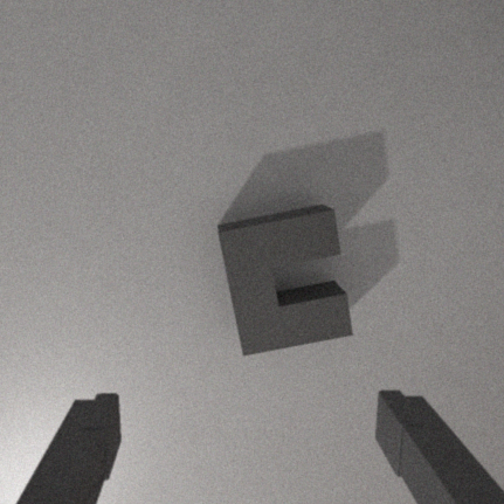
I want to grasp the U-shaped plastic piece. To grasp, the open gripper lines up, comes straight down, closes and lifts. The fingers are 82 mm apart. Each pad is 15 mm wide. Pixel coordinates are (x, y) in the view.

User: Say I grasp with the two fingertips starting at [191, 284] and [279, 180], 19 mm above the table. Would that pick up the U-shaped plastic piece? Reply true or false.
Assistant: false
